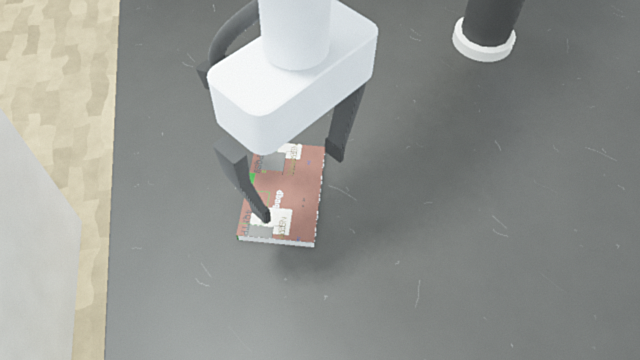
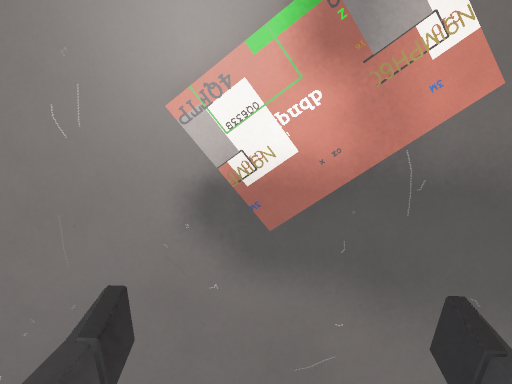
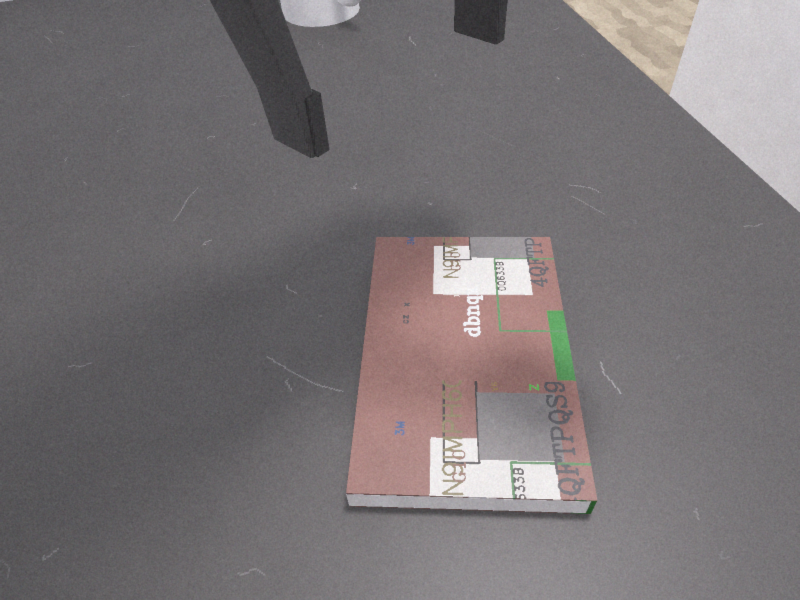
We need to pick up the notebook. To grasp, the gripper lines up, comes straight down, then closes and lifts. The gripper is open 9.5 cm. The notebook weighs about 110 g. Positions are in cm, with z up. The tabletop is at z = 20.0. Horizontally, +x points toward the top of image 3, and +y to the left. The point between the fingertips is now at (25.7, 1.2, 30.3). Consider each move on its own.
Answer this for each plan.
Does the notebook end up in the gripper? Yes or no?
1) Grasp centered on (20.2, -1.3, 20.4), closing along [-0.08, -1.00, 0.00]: Yes
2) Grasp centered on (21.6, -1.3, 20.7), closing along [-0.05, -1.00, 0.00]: Yes
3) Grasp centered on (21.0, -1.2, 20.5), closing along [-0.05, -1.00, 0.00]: Yes
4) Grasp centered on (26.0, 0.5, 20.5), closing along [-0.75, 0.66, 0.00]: No
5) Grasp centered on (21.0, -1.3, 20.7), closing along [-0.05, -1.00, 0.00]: Yes
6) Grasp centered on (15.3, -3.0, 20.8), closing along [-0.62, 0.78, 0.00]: No
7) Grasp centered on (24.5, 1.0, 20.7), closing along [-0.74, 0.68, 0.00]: No
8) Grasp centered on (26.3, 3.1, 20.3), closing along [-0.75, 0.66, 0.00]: No
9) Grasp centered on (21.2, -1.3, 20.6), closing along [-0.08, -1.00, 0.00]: Yes
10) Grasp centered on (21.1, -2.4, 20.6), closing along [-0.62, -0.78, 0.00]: No
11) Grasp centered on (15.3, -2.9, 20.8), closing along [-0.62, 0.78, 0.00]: No
